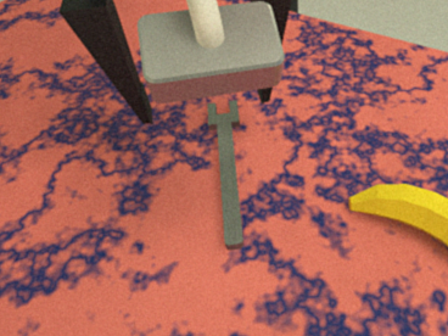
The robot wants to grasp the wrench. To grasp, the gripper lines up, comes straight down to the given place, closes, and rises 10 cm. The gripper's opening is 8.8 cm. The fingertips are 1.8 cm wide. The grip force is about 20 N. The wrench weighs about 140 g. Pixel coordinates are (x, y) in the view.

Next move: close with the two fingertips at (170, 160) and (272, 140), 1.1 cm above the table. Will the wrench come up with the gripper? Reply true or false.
false
